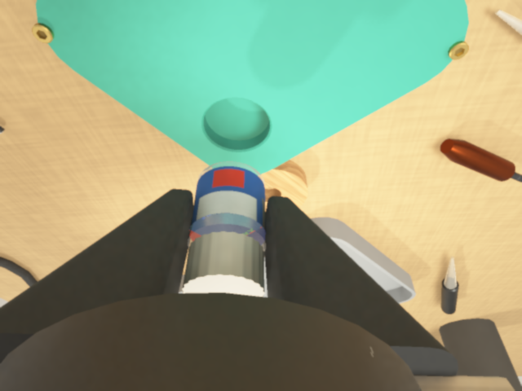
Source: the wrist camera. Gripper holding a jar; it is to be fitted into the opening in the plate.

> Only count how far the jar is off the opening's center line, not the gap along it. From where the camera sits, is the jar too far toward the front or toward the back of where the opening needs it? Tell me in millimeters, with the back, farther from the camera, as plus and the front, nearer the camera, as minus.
+3.0 mm
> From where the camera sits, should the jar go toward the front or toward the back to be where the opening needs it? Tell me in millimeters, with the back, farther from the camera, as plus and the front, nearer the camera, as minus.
-3.0 mm
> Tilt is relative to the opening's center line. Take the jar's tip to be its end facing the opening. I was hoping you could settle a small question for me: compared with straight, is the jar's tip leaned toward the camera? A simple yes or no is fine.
No
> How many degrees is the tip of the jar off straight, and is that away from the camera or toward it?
2°, away from the camera
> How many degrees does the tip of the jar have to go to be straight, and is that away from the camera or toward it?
2°, toward the camera
